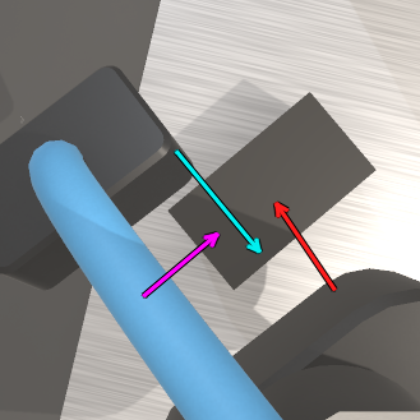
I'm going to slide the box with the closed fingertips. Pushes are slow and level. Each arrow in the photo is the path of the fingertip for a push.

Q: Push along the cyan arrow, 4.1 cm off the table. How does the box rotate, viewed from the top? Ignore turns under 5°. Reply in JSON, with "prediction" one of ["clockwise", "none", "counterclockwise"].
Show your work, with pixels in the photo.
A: The push goes from (176, 151) to (259, 251).
In the photo, it goes mostly down.
The center of mass is at (269, 192).
The push's line passes left of the center of mass.
Pushing down, left of the center of mass, turns it counterclockwise.
Answer: {"prediction": "counterclockwise"}
